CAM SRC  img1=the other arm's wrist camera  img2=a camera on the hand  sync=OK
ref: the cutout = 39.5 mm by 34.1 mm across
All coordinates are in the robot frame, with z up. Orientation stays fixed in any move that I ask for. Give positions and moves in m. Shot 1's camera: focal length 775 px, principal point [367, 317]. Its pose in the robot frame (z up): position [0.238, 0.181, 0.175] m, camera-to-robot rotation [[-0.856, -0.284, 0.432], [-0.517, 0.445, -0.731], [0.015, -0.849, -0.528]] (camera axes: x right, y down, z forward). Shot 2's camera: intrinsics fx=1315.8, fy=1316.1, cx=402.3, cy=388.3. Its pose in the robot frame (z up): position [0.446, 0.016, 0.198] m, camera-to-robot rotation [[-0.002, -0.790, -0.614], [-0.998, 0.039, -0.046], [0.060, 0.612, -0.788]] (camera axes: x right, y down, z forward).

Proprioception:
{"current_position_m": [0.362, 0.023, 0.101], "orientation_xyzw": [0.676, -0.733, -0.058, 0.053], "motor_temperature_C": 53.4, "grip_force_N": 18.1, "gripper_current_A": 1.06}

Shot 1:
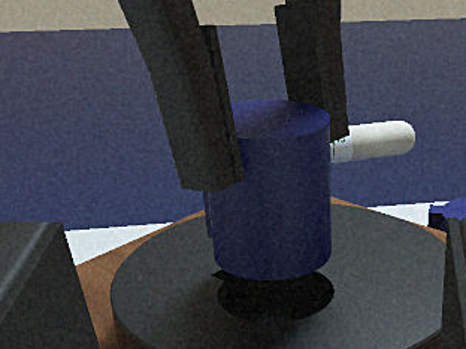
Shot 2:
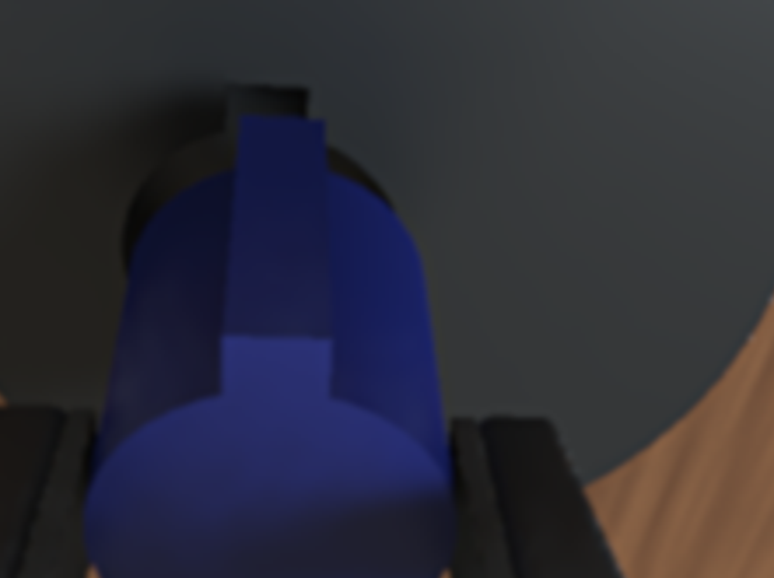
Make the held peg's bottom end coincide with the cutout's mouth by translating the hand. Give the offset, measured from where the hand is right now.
[-0.002, 0.002, -0.012]
